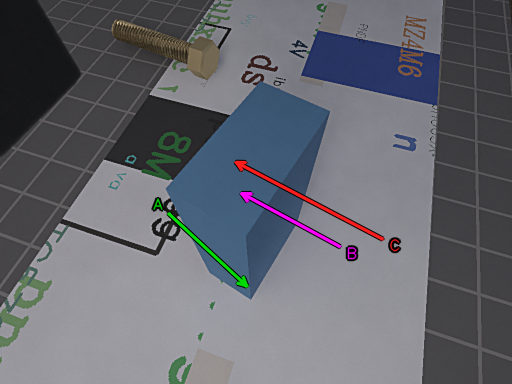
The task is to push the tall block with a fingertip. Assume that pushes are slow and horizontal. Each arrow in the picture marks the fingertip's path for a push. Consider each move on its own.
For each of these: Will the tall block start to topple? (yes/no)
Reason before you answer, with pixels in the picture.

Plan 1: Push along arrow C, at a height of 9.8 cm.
Center of mass: [254, 212]
Path: [382, 238] to [236, 162]
The push is 9.8 cm up, and the edge of the base is 1.7 cm past the center of mass.
Tipping takes table friction over about 0.2, and most tables have more.
Answer: yes

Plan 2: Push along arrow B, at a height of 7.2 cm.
Center of mass: [254, 212]
Path: [339, 246] to [242, 193]
The push is 7.2 cm up, and the edge of the base is 1.7 cm past the center of mass.
Tipping takes table friction over about 0.2, and most tables have more.
Answer: yes
